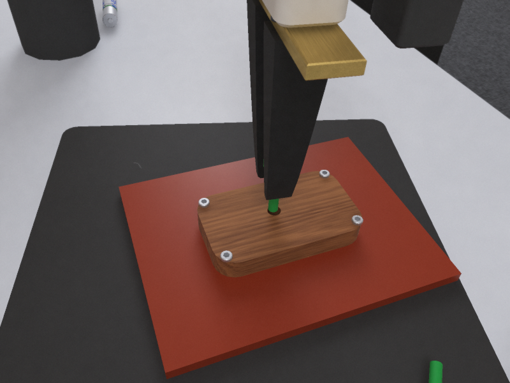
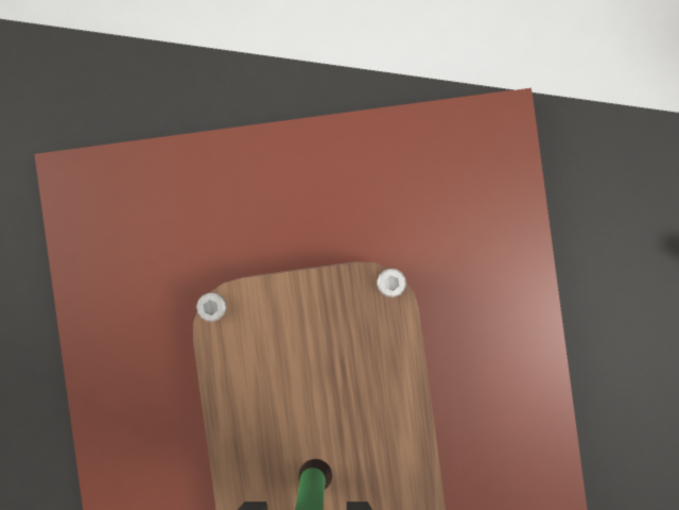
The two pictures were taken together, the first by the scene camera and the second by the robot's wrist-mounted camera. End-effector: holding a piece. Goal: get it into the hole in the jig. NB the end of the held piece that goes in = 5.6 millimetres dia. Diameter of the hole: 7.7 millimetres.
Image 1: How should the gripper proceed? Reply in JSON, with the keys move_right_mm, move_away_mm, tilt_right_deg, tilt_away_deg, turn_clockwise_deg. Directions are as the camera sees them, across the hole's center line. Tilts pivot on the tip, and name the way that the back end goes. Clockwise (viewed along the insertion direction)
{"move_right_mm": 0.7, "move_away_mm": -0.4, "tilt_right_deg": 0, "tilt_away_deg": 0, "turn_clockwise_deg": 0}
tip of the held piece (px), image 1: [272, 208]
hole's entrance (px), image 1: [274, 210]
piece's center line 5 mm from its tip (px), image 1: [273, 202]
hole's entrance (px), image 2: [315, 475]
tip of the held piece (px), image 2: [312, 480]
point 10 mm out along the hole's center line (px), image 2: [313, 499]
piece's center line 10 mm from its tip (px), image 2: [309, 504]
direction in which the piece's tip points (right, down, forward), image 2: [0.00, 0.00, 1.00]
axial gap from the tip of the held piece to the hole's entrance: 1.0 mm
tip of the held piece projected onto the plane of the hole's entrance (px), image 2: [312, 478]
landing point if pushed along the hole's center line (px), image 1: [272, 209]
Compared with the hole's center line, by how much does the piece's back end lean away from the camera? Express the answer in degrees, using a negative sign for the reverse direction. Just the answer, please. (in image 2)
0
